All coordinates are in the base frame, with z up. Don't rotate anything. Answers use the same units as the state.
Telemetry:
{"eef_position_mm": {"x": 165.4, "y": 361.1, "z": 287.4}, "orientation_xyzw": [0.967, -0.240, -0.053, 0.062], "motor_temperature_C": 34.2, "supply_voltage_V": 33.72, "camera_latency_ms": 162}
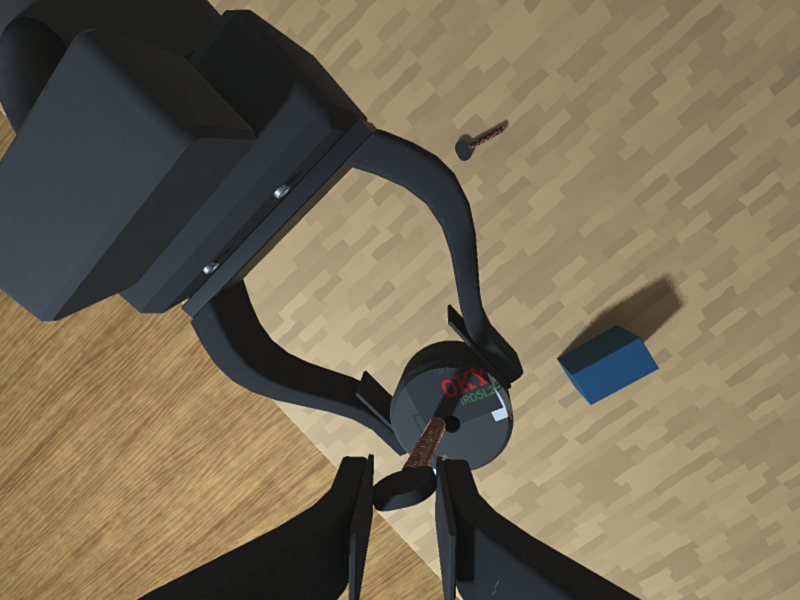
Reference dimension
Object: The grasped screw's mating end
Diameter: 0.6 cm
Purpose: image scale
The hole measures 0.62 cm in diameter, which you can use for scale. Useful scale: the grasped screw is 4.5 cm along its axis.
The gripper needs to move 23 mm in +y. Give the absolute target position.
{"x": 165.4, "y": 384.1, "z": 287.4}
